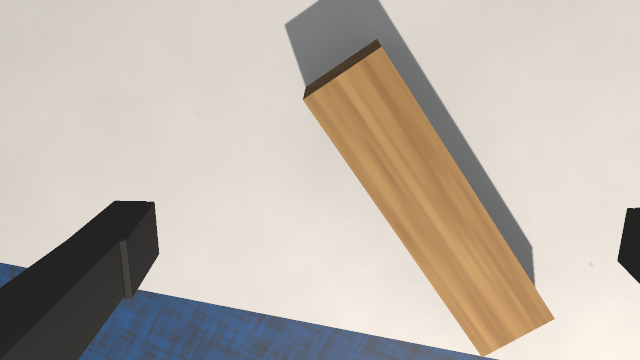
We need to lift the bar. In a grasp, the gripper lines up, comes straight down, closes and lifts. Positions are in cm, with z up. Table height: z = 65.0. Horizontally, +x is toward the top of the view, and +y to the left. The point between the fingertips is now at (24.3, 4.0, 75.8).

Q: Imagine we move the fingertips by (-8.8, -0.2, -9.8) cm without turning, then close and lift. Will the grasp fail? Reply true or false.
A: true
